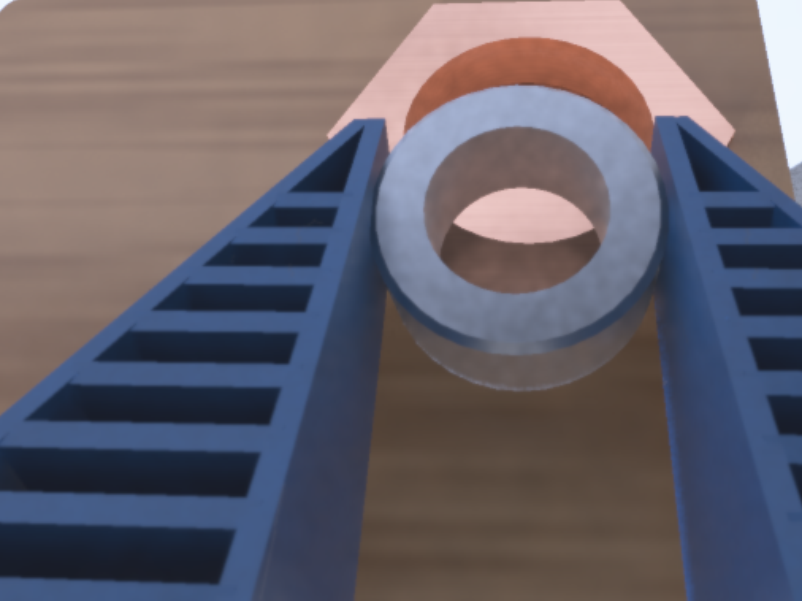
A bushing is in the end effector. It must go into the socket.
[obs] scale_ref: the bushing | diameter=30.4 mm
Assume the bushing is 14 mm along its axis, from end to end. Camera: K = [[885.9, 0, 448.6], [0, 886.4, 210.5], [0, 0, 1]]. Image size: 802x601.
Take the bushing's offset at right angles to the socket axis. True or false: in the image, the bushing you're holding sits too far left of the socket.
True

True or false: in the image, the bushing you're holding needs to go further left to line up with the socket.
False

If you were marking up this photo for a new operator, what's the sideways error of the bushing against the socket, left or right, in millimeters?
Left, 0.7 mm

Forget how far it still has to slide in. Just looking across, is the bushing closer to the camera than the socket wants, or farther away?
closer

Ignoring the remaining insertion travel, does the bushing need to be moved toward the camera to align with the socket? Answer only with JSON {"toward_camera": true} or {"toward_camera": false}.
{"toward_camera": false}

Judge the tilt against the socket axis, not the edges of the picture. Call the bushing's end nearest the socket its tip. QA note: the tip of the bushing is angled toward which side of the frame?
Right

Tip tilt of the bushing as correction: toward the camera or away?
As correction, the tip should be tilted 4° toward the camera.

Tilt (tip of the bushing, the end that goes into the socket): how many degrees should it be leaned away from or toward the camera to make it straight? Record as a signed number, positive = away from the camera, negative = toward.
-4°

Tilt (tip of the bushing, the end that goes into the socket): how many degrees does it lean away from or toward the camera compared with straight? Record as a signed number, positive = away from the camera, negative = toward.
4°
